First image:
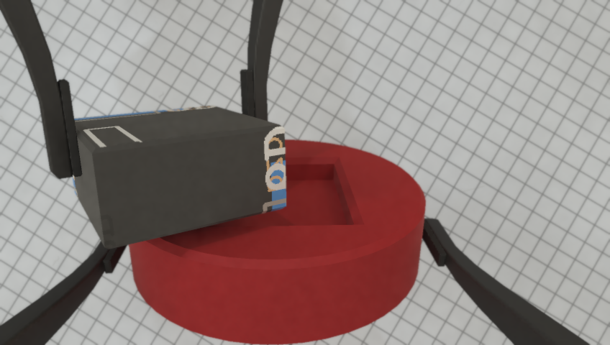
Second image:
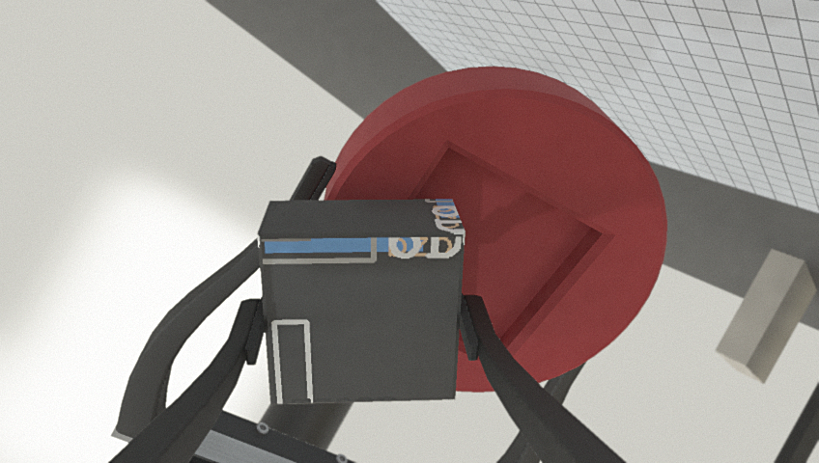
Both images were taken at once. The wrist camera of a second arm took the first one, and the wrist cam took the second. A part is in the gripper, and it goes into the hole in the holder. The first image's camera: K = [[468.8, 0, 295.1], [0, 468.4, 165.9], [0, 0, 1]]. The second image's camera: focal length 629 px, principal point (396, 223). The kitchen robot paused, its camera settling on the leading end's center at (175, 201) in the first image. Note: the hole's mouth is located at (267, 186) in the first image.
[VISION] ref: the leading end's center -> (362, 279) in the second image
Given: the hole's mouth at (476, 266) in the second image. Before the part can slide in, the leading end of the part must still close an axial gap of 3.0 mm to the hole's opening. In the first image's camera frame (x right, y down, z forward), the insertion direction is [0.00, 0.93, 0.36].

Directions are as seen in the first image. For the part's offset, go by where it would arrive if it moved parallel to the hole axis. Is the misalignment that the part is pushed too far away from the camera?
No
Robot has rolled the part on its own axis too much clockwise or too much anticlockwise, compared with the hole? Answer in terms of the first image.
anticlockwise
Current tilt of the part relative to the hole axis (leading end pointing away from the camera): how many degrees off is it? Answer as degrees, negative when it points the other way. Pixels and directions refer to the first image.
-6
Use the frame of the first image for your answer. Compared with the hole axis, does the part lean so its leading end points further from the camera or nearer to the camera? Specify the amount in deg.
Nearer, 6°
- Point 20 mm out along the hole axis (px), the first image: (266, 124)
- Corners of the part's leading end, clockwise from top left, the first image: (78, 195), (217, 171), (281, 209), (109, 249)
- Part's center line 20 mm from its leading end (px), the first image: (168, 129)
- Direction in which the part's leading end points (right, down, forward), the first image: [0.02, 0.96, 0.27]
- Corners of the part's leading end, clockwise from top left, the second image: (274, 202), (447, 201), (441, 347), (283, 350)
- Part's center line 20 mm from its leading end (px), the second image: (362, 319)
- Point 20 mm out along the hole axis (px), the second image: (487, 311)
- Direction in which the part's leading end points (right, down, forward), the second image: [-0.05, -0.38, 0.92]
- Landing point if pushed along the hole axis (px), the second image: (362, 273)
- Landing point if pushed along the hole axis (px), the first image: (176, 211)
